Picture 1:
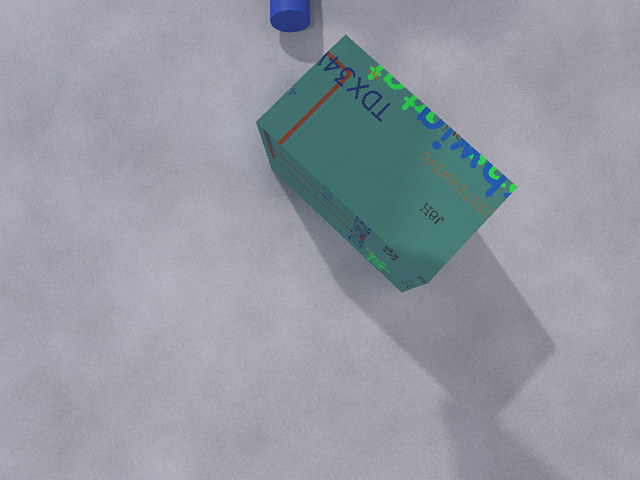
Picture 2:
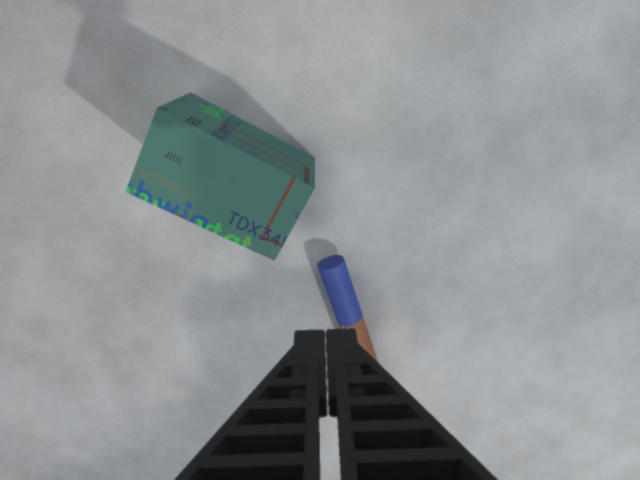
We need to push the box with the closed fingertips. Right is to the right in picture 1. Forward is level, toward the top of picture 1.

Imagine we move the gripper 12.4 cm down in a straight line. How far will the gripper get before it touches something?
About 8.6 cm
